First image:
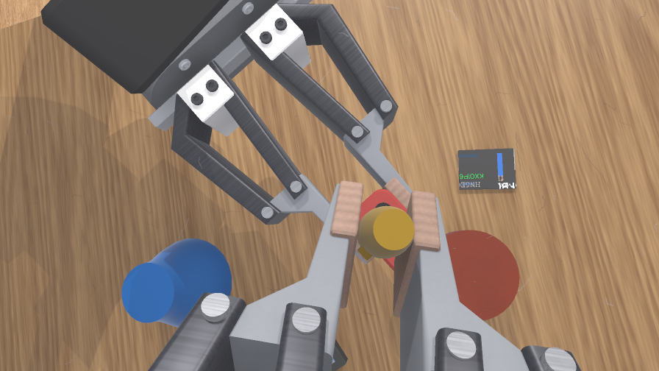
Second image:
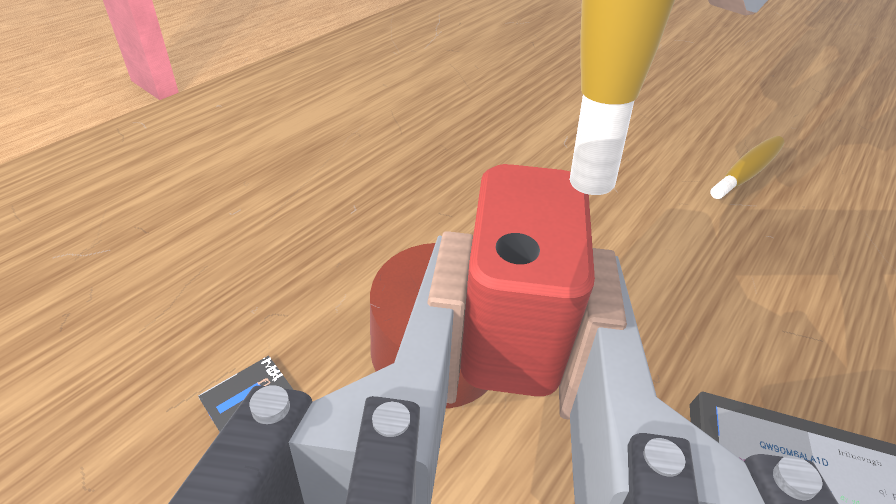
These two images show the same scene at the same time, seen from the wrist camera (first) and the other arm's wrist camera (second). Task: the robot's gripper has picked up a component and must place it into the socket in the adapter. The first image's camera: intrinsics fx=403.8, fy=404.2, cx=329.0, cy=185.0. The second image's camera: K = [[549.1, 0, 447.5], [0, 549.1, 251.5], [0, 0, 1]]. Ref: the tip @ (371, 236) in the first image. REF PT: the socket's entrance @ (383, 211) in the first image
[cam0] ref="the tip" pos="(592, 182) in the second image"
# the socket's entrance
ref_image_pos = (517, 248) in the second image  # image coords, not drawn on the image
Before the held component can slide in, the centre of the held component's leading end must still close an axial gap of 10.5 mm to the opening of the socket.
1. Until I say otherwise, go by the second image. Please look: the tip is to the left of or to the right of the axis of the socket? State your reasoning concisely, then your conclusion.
Tip at (592, 182), socket at (517, 248)
Gap along the axis ≈ 10.5 mm
Pushed straight in, it lands at (577, 235)
Its miss has a component of 55.3 px right
Scale that way ≈ 6.54 px/mm
Offset = 55.3 / 6.54 = 8.5 mm
Final answer: right
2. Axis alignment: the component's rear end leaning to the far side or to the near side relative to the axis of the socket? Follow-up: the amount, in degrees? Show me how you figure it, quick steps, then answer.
If it were straight, the component would be seen about 53° from end-on
It's seen about 57° from end-on
Its rear end leans 57 - 53 = 4° to the far side, so its tip points to the near side
Final answer: far side, 4°
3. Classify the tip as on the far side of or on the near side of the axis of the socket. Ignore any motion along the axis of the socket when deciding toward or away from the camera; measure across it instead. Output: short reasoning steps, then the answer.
Tip at (592, 182), socket at (517, 248)
Gap along the axis ≈ 10.5 mm
Pushed straight in, it lands at (577, 235)
Its miss has a component of 25.5 px to the far side
Scale that way ≈ 4.45 px/mm
Offset = 25.5 / 4.45 = 5.7 mm
Final answer: far side
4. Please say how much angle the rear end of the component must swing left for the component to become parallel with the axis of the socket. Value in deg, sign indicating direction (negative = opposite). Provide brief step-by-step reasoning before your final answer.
Tip at (592, 182)
20 mm back along its center line: (618, 43)
If it were straight, that would be at (629, 49)
The difference has a component of 11.3 px left
At about 8.67 px/mm, that's 11.3 / 8.67 = 1.3 mm
Its rear end leans asin(1.3 / 20) = 4° that way, so its tip points right
Final answer: -4
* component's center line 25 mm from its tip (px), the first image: (376, 234)
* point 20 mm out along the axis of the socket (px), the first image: (382, 205)
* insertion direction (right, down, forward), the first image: [0.14, 0.16, 0.98]
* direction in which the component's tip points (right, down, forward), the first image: [0.05, 0.14, 0.99]
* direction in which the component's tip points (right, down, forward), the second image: [0.01, 0.75, 0.66]
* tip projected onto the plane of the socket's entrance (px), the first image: (372, 237)
